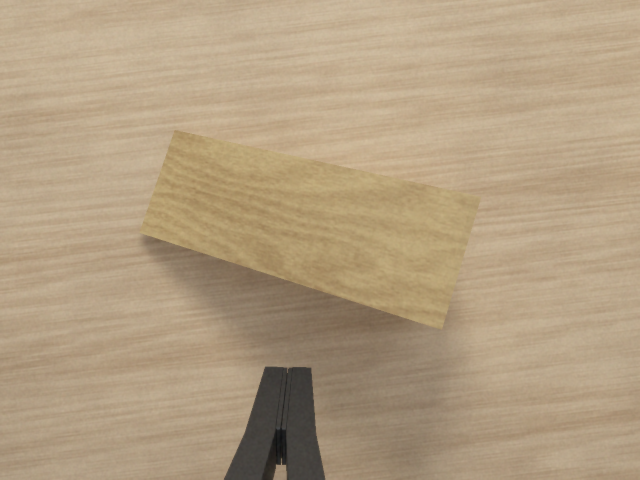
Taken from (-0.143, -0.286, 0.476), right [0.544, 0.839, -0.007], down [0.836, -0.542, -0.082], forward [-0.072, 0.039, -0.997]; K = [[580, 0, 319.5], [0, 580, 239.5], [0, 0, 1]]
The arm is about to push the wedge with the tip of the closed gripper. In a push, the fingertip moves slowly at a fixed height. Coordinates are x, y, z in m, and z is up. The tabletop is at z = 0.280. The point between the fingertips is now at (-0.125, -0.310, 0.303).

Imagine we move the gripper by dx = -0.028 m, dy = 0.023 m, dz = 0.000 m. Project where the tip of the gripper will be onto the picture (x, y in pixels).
(302, 262)

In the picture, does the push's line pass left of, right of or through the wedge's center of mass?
Left of it

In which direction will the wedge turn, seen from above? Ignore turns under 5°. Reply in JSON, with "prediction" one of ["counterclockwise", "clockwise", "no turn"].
{"prediction": "clockwise"}

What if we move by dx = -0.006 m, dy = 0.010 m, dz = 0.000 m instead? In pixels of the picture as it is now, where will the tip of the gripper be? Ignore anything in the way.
(305, 349)

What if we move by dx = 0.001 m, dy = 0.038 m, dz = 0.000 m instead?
(396, 315)
